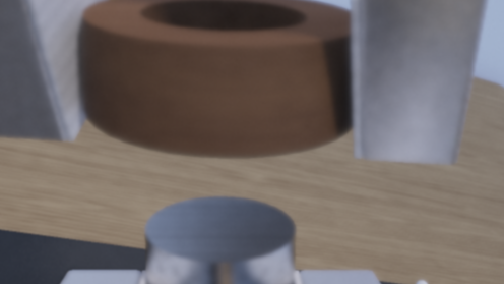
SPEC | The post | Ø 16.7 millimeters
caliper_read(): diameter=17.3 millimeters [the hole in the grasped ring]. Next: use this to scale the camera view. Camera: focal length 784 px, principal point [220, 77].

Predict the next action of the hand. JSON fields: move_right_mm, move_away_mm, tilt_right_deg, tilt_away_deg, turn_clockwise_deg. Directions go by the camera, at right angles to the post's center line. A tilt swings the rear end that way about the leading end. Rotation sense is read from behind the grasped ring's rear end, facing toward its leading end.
{"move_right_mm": 0.0, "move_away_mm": 0.2, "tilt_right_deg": -2, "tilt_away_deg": 1, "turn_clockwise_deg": 0}
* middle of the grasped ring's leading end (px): [220, 109]
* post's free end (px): [220, 226]
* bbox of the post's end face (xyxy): [145, 196, 295, 262]
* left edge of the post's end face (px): [145, 226]
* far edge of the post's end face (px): [220, 196]
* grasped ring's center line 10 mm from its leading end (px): [223, 16]
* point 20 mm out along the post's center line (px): [220, 51]
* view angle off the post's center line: 65°
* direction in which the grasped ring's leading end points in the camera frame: [-0.03, 0.96, 0.27]
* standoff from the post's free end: 13.7 mm
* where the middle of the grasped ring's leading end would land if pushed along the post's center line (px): [220, 227]
